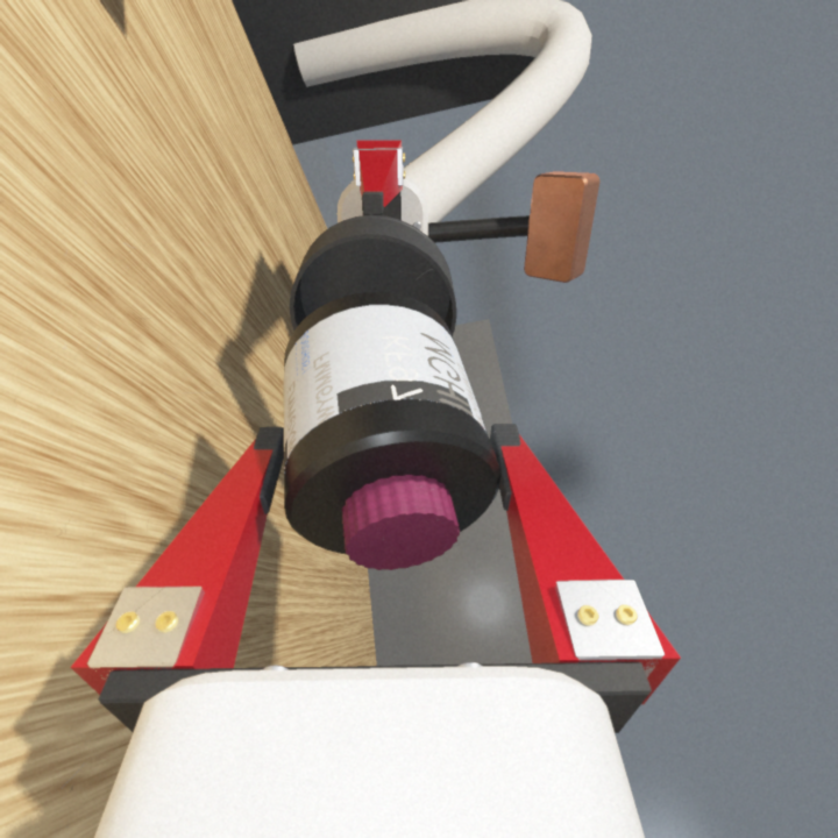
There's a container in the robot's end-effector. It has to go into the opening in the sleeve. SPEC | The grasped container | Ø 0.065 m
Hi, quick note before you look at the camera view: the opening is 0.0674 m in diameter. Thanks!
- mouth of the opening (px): (373, 317)
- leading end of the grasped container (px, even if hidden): (370, 361)
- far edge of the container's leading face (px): (364, 415)
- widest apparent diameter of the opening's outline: 159 px
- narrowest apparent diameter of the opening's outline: 142 px
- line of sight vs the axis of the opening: 29 degrees
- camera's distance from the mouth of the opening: 21.1 cm
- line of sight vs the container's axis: 42 degrees
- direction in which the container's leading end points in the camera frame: [-0.17, -0.74, 0.65]
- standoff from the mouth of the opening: 28.3 mm
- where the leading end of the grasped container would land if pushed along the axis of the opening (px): (374, 325)

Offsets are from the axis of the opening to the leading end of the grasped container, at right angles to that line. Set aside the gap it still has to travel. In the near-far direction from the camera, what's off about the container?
It's too far from the camera.

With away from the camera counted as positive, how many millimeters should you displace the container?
-3.5 mm

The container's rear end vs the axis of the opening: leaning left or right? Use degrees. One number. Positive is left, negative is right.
-10

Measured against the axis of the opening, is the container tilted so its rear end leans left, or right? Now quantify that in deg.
right, 10 degrees

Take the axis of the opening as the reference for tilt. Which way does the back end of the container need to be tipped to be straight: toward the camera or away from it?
The back end needs to be tipped toward the camera.
